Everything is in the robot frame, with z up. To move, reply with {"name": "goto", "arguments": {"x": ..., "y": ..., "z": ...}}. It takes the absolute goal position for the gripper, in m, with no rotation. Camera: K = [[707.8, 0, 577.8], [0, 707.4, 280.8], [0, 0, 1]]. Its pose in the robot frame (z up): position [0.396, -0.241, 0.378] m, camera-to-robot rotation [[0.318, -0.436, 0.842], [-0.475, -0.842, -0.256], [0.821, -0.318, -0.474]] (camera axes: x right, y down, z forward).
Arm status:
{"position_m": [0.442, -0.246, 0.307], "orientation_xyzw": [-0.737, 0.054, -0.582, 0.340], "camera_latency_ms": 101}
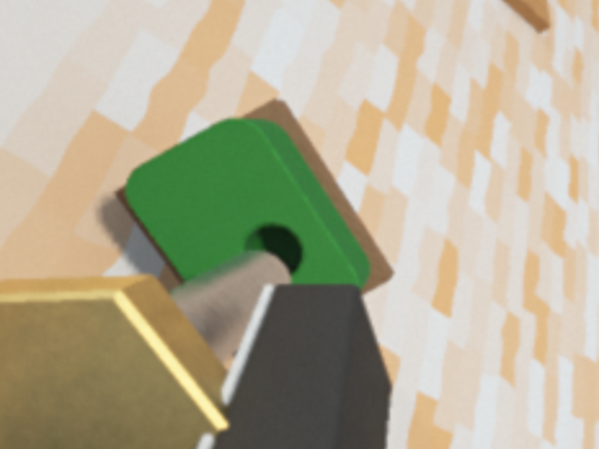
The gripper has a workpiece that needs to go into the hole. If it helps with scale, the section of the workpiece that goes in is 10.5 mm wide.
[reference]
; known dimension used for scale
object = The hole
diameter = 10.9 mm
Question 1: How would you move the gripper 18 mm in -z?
{"name": "goto", "arguments": {"x": 0.442, "y": -0.246, "z": 0.289}}
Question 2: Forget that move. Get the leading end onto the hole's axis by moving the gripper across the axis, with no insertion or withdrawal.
{"name": "goto", "arguments": {"x": 0.440, "y": -0.244, "z": 0.304}}
